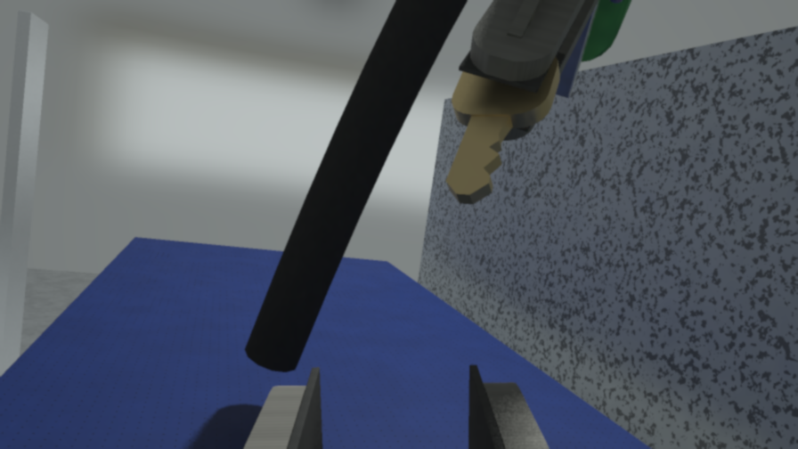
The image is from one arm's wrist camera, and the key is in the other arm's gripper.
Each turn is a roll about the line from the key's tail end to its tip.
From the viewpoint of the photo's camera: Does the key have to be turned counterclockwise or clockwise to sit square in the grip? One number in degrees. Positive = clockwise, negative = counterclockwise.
18

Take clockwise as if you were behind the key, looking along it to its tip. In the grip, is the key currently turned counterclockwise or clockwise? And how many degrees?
Clockwise, 18°

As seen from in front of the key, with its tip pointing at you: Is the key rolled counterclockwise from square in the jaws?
Yes

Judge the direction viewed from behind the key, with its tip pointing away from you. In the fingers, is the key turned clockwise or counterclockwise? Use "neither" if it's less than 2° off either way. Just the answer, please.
Clockwise
